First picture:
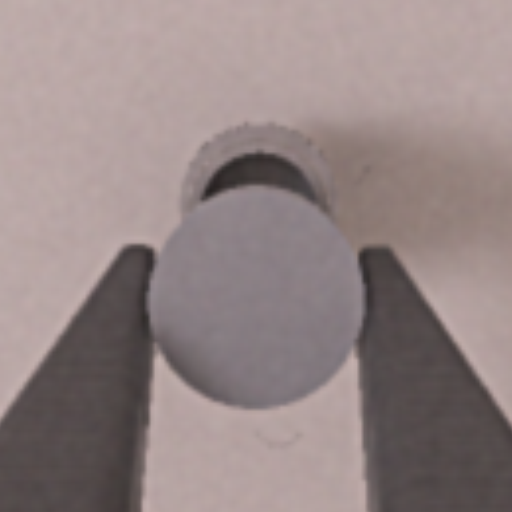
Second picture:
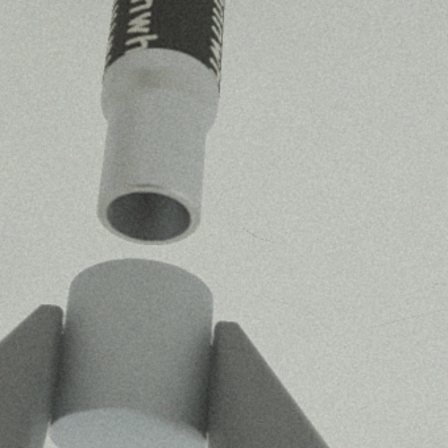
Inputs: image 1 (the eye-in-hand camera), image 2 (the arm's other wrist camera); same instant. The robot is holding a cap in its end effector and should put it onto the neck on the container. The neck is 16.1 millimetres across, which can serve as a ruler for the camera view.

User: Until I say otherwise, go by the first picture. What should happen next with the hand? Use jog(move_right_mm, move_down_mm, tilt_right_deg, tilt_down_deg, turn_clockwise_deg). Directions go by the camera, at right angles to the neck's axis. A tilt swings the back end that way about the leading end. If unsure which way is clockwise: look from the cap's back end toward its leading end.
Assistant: jog(0.2, -6.5, 0, 0, 0)
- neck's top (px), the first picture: [259, 211]
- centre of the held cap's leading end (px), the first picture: [256, 282]
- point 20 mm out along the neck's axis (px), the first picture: [259, 219]
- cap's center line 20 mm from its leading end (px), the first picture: [256, 299]
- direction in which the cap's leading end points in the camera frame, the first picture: [-0.06, 0.04, 1.00]
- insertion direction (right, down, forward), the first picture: [-0.06, 0.04, 1.00]
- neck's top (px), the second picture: [148, 217]
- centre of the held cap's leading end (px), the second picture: [141, 296]
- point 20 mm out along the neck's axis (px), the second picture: [137, 331]
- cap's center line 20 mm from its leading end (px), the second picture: [128, 431]
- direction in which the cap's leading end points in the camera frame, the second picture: [0.05, -0.86, 0.51]
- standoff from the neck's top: 17.9 mm
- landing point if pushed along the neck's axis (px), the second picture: [151, 192]
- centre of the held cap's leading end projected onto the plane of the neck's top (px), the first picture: [257, 270]

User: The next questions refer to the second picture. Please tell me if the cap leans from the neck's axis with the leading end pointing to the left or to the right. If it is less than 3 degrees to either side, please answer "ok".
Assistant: ok
